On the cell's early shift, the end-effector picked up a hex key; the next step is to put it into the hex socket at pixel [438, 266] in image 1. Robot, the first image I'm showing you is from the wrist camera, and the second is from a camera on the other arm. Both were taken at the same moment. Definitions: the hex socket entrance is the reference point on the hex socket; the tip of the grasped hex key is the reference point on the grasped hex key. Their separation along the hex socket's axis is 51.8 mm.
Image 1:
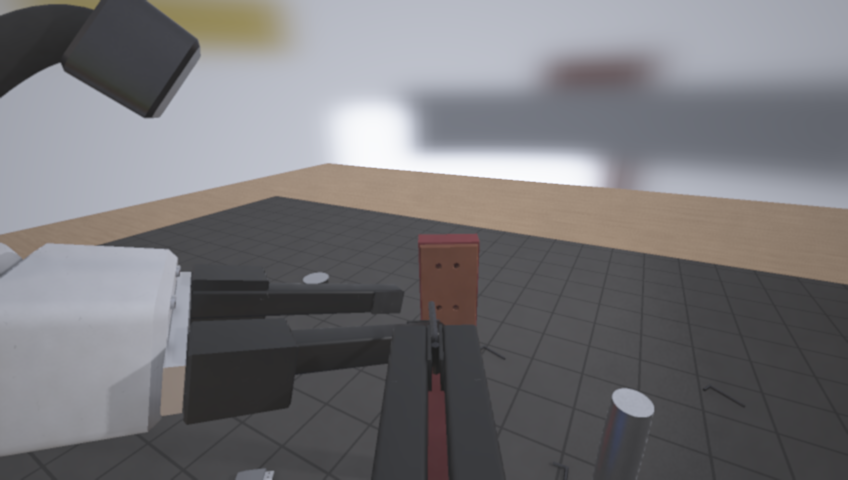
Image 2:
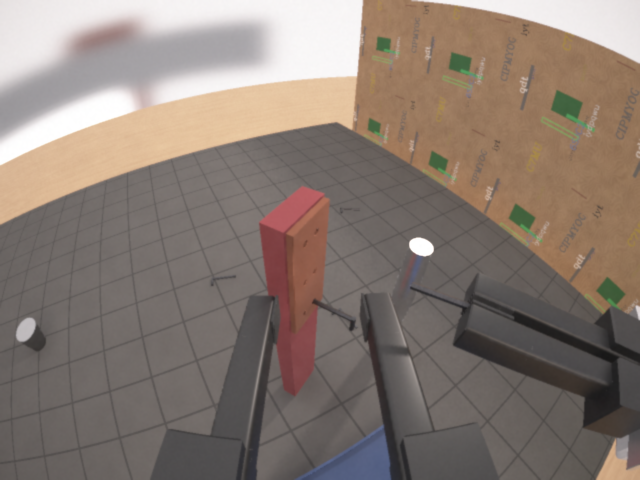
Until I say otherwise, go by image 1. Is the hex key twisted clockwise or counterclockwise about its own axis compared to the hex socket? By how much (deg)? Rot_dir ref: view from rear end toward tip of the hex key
Can't tell exactly from this view: somewhere between 35° clockwise and 12° counterclockwise. A closer look or another angle would help.

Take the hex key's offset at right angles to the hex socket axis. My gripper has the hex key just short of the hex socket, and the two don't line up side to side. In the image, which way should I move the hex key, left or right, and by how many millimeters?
Right, 4.3 mm

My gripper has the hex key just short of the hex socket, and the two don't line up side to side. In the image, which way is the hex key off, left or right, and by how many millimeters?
Left, 4.3 mm

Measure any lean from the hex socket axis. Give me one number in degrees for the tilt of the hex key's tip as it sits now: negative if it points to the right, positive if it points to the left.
+2°

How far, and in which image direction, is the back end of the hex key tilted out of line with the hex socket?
2° to the right

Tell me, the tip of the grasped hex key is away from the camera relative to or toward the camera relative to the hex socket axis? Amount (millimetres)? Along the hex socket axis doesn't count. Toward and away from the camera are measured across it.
Toward, 6.2 mm

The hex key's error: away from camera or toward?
Toward the camera.
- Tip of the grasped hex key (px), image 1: [431, 303]
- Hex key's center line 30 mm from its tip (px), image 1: [435, 345]
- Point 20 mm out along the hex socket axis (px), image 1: [439, 282]
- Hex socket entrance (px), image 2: [305, 243]
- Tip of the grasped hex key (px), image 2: [410, 285]
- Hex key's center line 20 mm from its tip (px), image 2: [456, 302]
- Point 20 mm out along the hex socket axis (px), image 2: [343, 259]
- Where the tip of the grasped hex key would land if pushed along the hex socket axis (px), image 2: [300, 239]
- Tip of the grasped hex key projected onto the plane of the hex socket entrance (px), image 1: [431, 256]

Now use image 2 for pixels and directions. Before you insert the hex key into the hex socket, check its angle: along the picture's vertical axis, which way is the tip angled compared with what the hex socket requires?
Down

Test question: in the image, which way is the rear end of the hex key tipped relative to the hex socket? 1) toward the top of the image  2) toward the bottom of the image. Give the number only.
1
